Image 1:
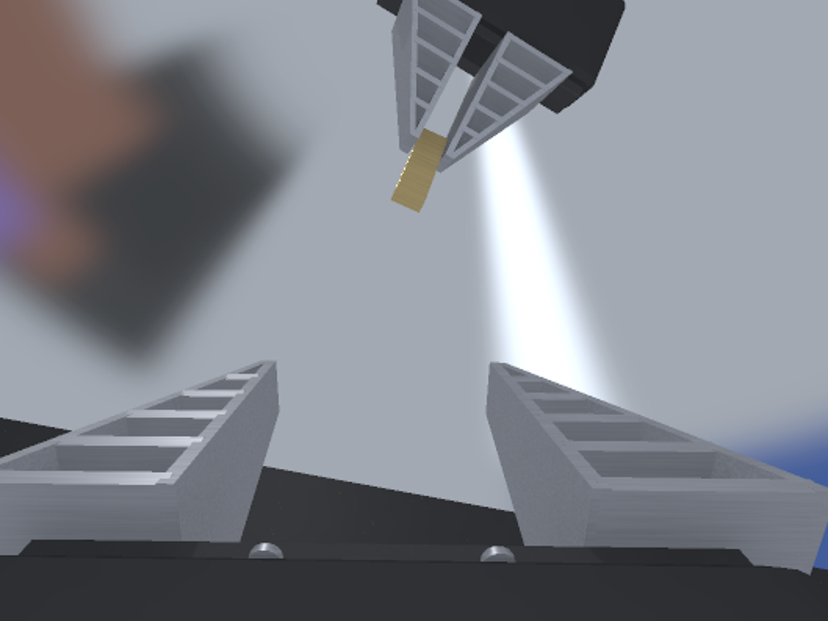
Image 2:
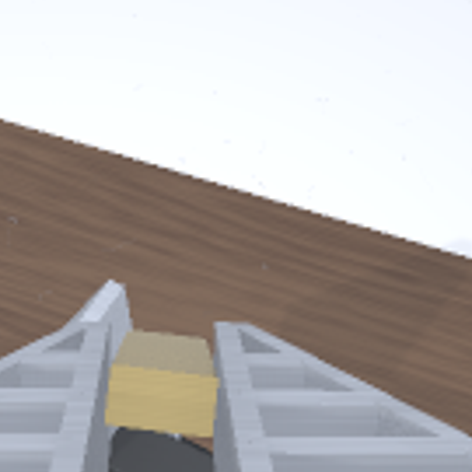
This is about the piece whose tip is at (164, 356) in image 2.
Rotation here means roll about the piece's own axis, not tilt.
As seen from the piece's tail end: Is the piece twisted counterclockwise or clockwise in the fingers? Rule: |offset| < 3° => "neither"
clockwise
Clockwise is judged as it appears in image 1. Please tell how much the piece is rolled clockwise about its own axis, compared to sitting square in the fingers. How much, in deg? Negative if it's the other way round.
-6
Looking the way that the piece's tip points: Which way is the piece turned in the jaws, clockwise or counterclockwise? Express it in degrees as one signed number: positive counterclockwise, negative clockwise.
-6
